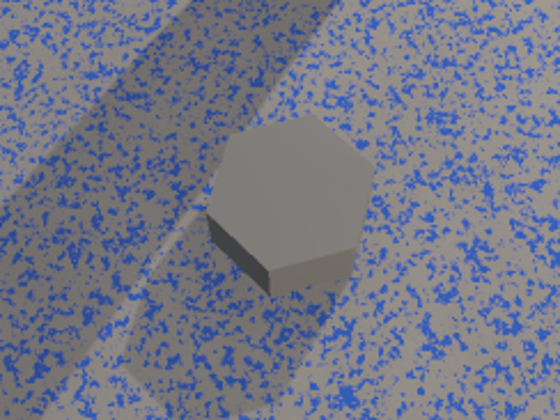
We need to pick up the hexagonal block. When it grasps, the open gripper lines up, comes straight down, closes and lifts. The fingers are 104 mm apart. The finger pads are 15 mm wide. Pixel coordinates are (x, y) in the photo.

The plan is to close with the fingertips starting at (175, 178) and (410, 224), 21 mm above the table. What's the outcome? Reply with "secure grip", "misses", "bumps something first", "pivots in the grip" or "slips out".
secure grip
